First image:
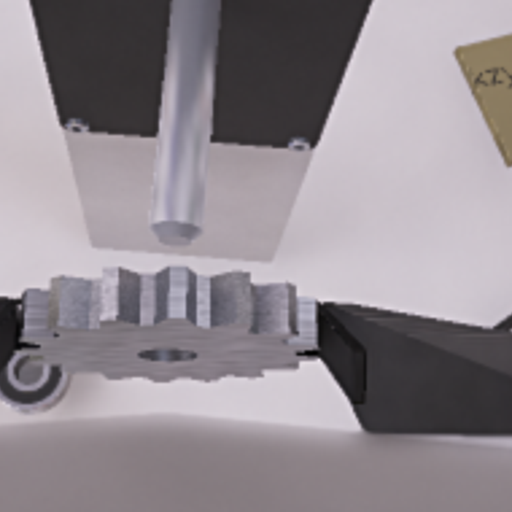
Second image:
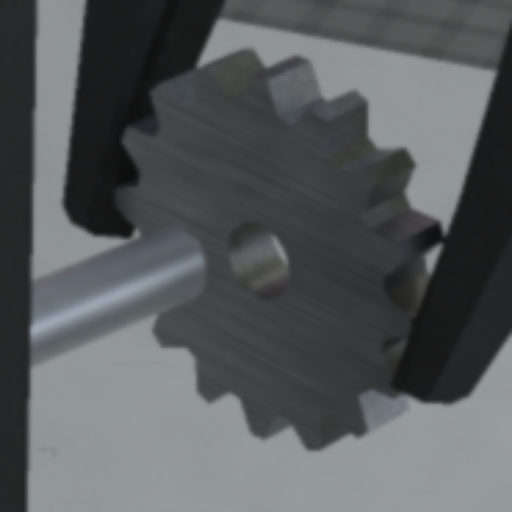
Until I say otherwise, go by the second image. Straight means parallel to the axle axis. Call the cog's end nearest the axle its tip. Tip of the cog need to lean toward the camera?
No

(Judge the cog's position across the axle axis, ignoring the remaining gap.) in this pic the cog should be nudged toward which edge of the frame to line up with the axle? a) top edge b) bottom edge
a

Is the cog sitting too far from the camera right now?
Yes

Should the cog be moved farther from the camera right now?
No

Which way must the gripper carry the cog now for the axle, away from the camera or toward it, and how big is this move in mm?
Toward the camera, 2.8 mm.

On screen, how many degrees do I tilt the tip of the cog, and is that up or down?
2°, up

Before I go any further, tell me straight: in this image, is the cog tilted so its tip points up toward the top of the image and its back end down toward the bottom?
No

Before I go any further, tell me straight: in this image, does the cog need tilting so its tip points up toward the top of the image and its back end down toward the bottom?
Yes
